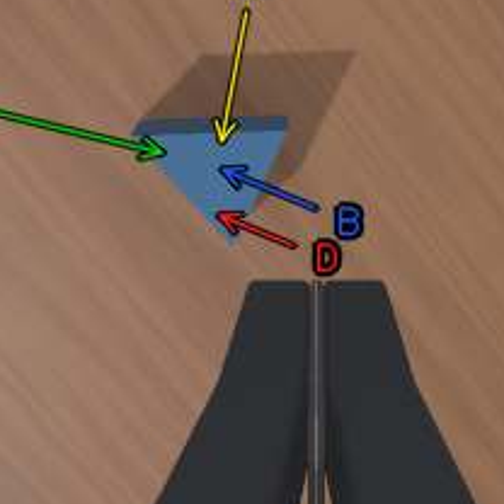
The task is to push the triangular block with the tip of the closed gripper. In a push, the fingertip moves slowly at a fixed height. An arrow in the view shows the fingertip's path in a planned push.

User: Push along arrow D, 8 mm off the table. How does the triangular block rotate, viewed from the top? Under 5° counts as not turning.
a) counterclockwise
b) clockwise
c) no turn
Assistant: b

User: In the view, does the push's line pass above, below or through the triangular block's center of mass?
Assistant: Below it

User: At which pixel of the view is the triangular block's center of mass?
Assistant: [219, 163]

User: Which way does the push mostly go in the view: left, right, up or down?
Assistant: left

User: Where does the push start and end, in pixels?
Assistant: From [293, 245] to [220, 215]
